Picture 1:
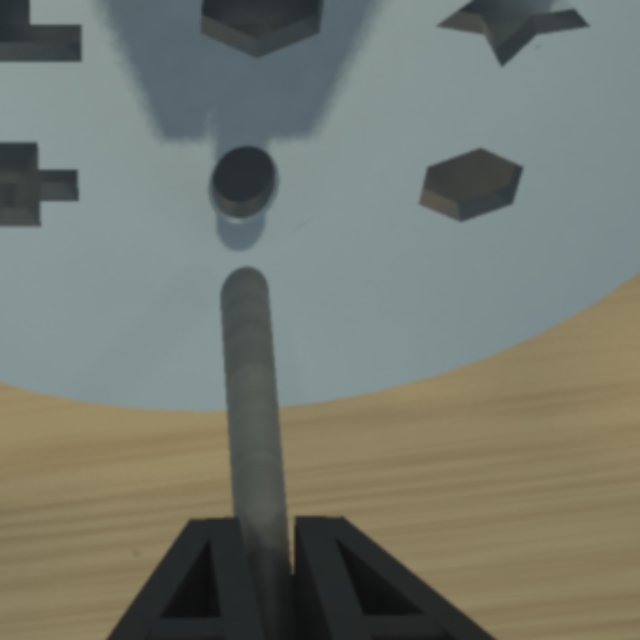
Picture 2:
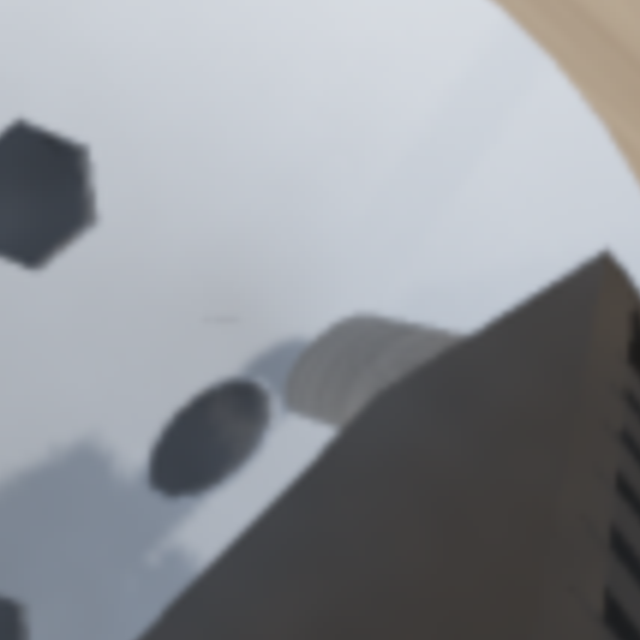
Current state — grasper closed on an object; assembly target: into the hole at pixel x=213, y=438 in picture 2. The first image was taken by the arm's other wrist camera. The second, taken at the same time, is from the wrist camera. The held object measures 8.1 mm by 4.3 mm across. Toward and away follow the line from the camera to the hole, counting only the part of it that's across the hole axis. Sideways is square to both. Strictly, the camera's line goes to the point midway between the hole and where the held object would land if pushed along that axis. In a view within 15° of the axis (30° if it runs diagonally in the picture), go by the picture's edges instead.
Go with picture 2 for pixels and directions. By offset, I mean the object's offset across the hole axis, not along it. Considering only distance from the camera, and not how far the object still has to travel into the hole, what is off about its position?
It is too far from the camera
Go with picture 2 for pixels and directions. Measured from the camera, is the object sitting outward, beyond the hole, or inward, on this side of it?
Outward
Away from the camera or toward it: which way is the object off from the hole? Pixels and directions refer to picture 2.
away
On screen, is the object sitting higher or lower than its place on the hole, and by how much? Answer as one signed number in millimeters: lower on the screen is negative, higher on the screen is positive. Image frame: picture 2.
+6.5 mm
